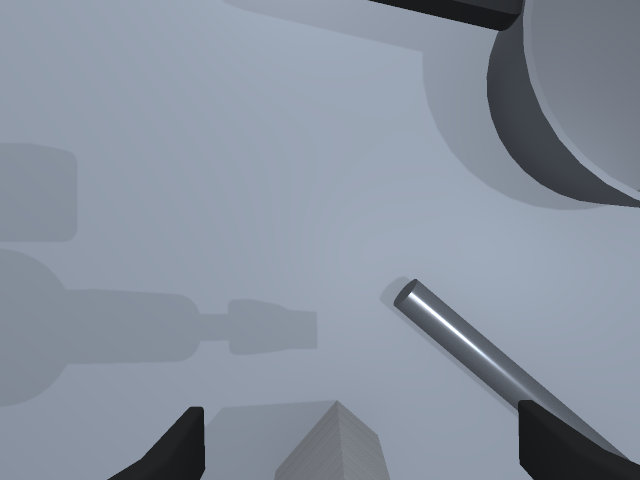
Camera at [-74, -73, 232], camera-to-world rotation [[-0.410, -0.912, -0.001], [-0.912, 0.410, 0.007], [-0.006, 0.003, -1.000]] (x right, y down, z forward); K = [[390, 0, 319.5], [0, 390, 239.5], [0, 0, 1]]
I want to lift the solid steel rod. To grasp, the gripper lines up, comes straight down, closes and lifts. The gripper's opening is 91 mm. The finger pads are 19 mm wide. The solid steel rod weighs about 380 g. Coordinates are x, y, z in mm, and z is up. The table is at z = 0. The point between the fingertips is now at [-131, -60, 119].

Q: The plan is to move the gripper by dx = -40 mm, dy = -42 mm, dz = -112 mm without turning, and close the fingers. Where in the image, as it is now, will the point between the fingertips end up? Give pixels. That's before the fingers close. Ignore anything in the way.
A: [435, 370]

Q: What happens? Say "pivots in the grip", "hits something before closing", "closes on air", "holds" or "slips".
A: hits something before closing
